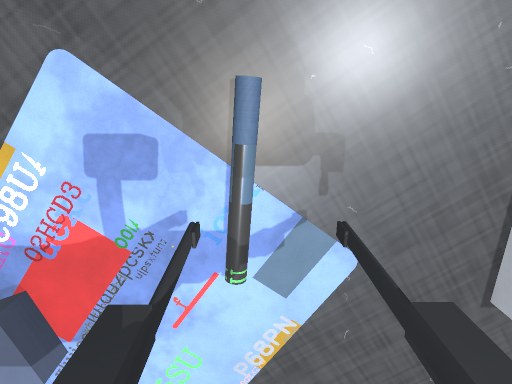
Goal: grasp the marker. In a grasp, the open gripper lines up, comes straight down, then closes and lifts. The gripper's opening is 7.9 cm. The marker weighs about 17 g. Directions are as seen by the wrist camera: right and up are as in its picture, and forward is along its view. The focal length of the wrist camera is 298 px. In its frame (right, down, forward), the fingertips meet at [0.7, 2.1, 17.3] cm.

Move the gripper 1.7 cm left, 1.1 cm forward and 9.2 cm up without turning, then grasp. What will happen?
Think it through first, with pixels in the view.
Open fingertips: [175, 76] and [303, 76]
Their height above the table: 0.4 cm
Way in: clear.
The fingers overlap it by 1.2 cm from their tips.
Width at the pads: 1.5 cm
Once gripped, the pads press on it head-on.
Weight: about 17 g
Center of mass: [241, 187], 6.9 cm horizontally from the middle of where it's gripped
The pads can hold that.
Answer: It's held firmly, and lifts cleanly.
